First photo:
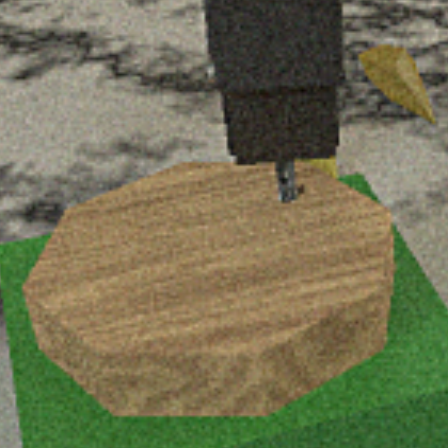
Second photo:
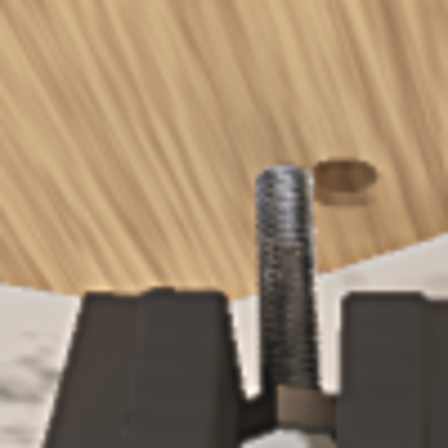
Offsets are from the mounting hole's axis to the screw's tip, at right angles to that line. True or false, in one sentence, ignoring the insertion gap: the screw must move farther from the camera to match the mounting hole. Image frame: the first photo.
True, it must move farther from the camera.
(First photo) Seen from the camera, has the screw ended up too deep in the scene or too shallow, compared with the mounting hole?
Too shallow
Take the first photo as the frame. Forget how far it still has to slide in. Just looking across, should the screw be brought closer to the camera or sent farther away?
farther away
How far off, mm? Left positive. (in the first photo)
1.1 mm
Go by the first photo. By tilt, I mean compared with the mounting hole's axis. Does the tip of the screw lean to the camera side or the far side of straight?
It leans to the camera side, by 4°.
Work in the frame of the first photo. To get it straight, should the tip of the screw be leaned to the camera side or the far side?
Lean it 4° to the far side.
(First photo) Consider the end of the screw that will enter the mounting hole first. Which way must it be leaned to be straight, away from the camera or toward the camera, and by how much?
Away from the camera, 4°
